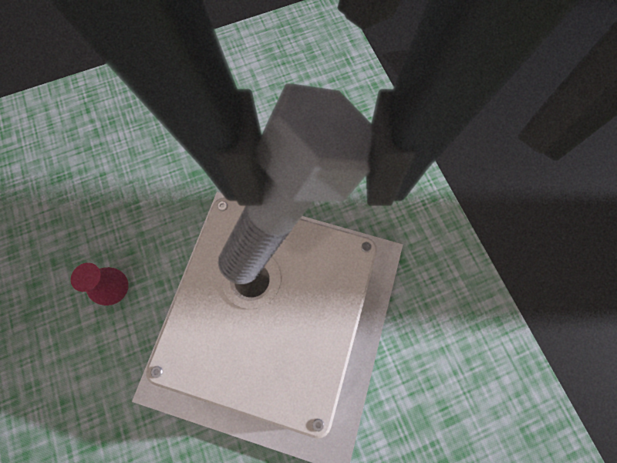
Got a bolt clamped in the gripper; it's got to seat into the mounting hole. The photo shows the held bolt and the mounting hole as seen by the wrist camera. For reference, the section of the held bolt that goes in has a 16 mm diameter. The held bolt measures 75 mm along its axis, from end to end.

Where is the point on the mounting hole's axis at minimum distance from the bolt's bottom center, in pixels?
[233, 253]
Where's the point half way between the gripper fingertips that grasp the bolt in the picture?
[315, 177]
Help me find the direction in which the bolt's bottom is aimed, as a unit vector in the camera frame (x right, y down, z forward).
[-0.41, 0.51, 0.76]
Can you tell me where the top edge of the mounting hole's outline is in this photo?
[252, 261]
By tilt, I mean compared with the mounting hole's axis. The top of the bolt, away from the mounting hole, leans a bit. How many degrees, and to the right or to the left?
24° to the right
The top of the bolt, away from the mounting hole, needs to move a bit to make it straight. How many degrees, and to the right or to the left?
24° to the left
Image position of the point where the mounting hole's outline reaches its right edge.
[269, 279]
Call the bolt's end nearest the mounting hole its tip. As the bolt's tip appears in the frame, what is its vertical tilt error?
Tip tilted down
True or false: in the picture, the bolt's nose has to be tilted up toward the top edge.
True
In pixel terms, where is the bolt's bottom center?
[238, 264]
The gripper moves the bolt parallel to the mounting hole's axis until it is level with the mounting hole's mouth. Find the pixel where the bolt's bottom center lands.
[255, 288]
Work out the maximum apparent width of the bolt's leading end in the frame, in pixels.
40
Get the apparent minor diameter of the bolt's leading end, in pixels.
35
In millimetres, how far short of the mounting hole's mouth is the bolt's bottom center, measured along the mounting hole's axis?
Can't tell exactly from nearly end-on: probably 36 to 58 mm. A side view would help.
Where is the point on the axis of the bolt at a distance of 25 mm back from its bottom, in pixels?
[260, 230]
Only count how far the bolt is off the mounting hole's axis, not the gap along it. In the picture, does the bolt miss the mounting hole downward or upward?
It misses downward in the picture.
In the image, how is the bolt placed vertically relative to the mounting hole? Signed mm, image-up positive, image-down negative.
-4.4 mm
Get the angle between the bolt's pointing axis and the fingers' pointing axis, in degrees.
28
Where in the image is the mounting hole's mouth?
[251, 279]
